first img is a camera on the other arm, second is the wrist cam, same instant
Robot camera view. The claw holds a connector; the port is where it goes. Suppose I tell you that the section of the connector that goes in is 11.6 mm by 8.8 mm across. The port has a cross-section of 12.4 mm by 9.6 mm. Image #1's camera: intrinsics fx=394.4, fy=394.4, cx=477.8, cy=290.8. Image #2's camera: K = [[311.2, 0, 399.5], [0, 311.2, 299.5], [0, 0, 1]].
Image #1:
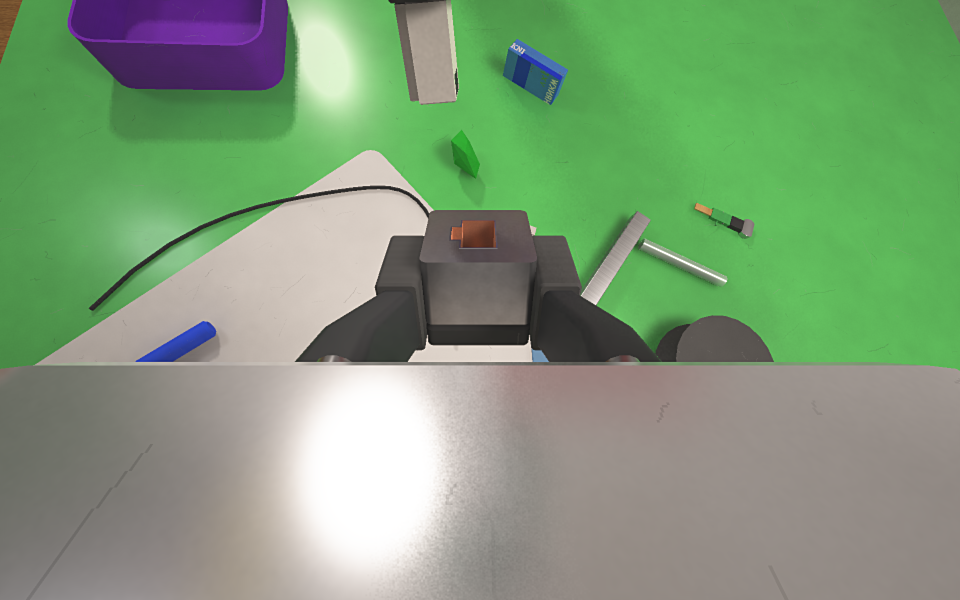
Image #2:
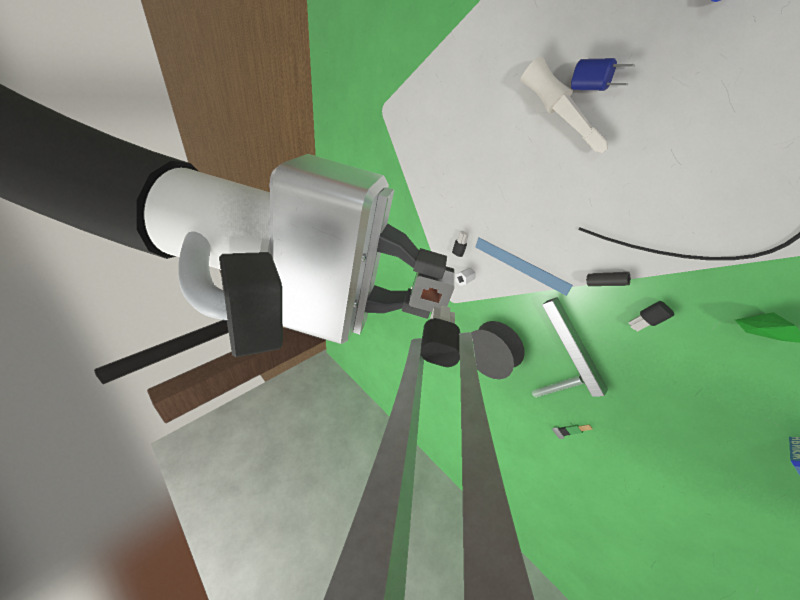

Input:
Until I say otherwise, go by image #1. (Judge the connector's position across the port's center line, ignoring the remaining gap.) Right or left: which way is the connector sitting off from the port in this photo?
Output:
left

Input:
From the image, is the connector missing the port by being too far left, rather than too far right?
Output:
Yes

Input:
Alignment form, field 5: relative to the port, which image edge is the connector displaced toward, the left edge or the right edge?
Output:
Left edge

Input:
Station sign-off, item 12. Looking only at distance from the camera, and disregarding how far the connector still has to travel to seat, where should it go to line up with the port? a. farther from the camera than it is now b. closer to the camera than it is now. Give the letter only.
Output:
b

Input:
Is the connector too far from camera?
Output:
Yes

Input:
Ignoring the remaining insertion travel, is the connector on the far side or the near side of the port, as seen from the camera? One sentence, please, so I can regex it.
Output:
It is on the far side.

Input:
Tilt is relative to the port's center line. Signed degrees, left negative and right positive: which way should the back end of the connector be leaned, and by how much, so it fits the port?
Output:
+4.3°

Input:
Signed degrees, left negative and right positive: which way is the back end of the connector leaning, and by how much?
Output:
-4.3°
